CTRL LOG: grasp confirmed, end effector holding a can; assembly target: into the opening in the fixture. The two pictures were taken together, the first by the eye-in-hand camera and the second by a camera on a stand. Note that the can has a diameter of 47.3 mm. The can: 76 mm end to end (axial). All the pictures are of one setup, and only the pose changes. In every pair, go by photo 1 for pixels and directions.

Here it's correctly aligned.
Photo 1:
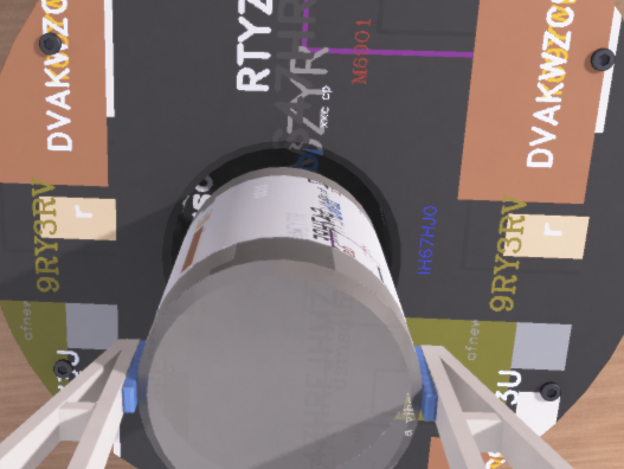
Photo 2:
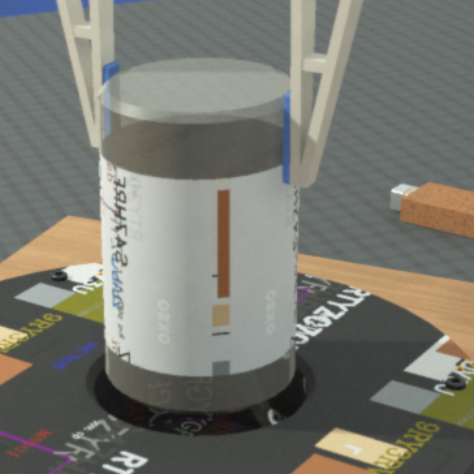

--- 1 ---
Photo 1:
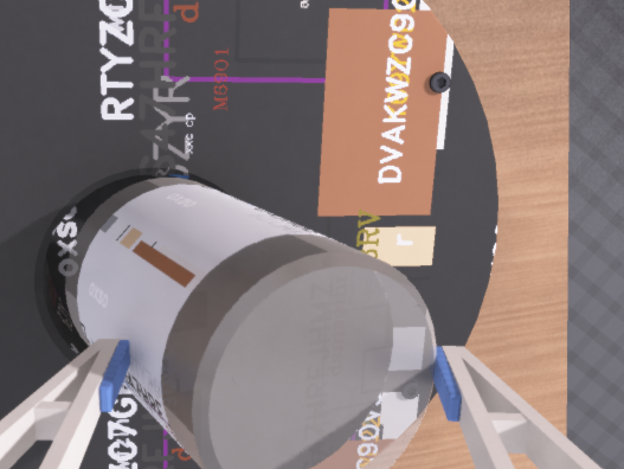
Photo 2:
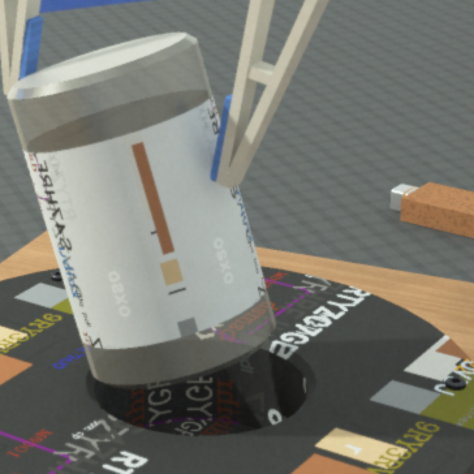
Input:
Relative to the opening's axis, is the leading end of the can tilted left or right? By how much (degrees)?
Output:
Left, 17°
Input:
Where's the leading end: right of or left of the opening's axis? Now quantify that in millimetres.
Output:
Right, 2.1 mm
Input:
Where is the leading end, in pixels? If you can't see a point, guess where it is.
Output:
(160, 275)
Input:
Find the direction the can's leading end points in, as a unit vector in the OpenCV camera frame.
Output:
[-0.42, -0.28, 0.86]

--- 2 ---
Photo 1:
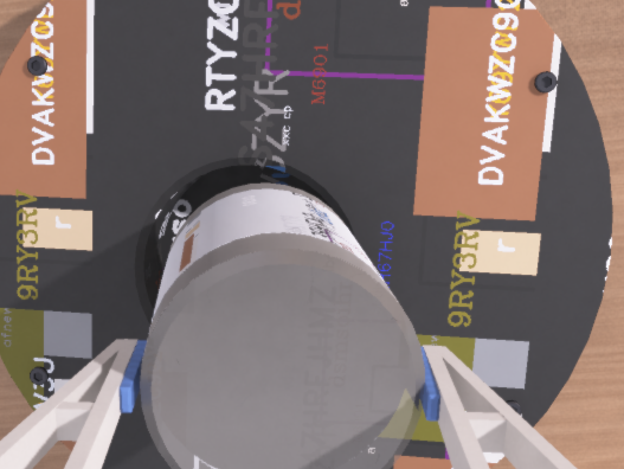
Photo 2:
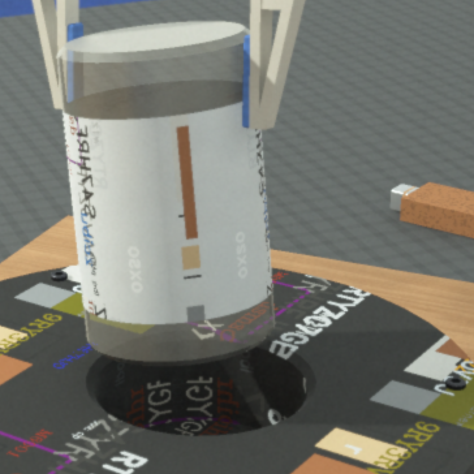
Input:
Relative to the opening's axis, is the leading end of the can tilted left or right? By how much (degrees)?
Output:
Left, 7°
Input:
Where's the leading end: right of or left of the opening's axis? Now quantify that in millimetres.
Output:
Right, 5.2 mm
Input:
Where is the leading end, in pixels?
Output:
(262, 278)
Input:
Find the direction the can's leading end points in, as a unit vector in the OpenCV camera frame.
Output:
[0.00, -0.27, 0.96]
